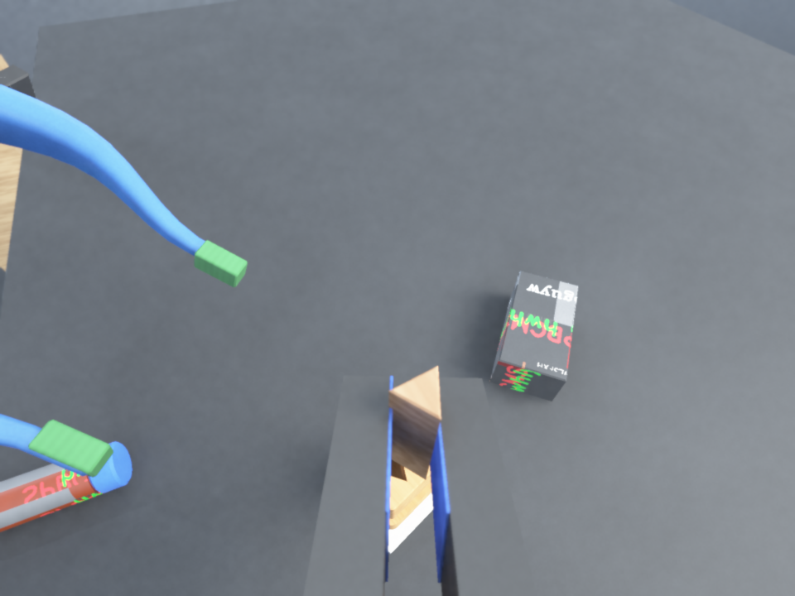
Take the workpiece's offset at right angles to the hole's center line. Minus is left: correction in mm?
-7 mm

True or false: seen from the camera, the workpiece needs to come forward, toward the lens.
False

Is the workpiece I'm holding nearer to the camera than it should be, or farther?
It's nearer than it should be.

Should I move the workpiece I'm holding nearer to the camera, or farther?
I should move it farther.

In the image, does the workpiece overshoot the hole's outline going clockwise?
Yes.
